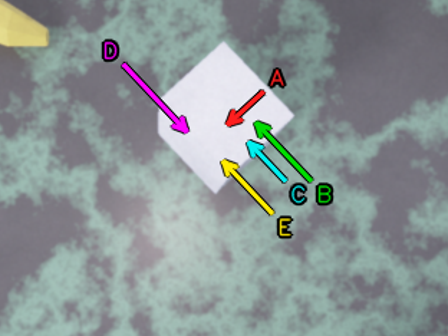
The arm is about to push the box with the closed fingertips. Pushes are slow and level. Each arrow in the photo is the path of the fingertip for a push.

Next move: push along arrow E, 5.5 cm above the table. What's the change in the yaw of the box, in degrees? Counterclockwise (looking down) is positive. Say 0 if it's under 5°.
-8
